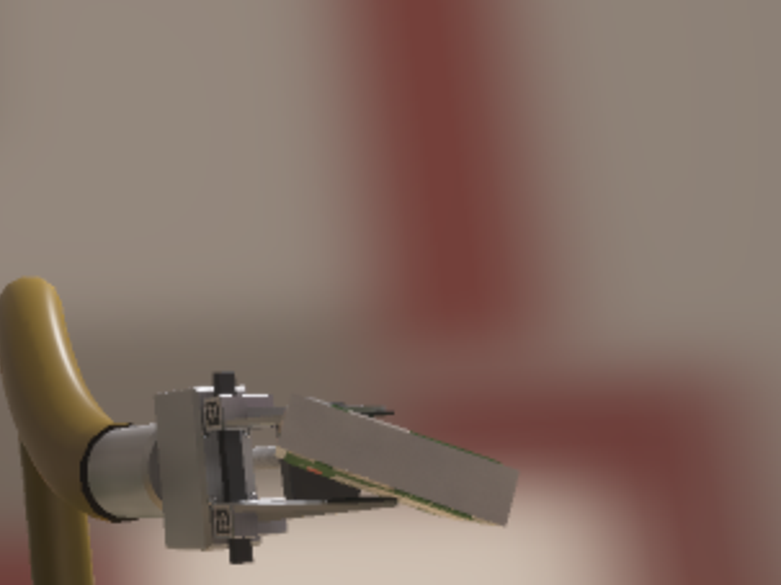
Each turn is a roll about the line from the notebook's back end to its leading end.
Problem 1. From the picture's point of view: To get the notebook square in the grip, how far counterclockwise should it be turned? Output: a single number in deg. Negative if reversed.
23
